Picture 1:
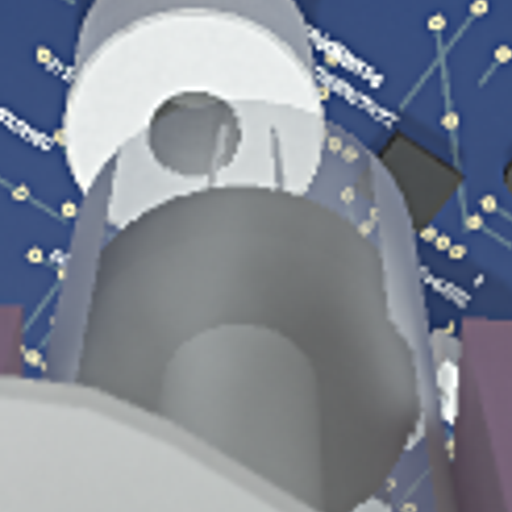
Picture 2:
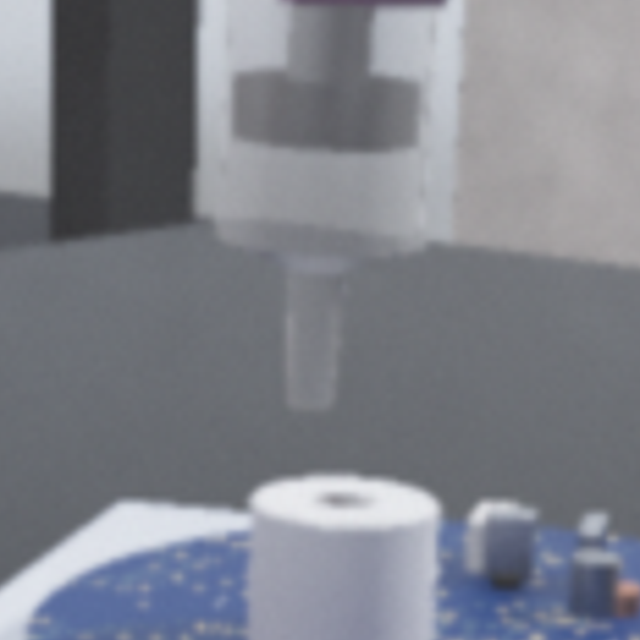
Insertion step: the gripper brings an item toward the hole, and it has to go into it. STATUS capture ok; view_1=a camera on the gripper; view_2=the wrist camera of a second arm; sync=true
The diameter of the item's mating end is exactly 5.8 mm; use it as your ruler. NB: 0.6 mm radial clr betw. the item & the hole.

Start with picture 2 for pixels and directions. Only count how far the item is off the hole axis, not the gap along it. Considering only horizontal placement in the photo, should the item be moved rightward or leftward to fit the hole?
It should be moved rightward.
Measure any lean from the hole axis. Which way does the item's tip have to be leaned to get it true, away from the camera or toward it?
Toward
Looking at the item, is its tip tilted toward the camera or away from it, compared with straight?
away
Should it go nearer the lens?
Yes
